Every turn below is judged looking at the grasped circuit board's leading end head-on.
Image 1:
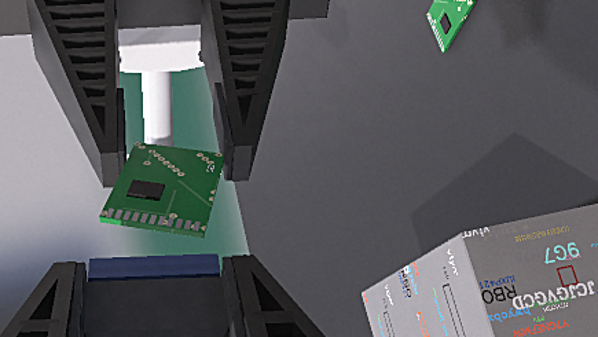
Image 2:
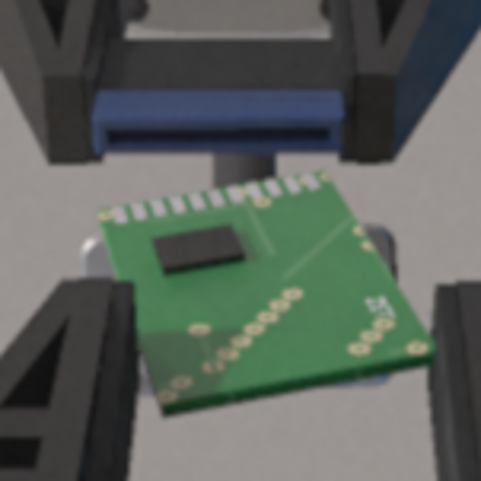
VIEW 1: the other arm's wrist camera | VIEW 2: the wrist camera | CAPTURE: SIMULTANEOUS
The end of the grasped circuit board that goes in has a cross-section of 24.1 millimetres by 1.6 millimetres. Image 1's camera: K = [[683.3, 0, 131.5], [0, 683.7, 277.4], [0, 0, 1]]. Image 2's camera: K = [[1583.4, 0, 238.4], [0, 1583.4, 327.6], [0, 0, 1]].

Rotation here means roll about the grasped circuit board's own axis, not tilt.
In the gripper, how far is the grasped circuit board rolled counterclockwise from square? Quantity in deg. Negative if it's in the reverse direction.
-4
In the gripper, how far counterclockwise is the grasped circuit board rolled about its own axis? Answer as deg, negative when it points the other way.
-4
